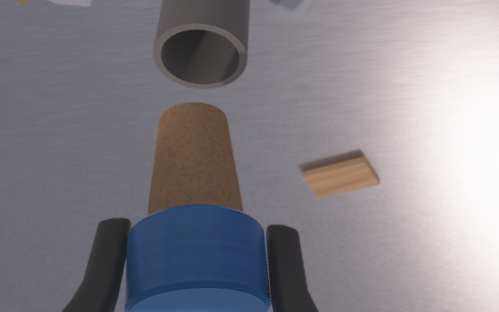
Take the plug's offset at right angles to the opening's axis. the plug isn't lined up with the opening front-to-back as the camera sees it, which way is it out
forward, toward the camera
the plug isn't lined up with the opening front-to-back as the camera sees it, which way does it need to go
back, away from the camera
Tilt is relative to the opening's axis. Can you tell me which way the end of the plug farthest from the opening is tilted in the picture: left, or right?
Right
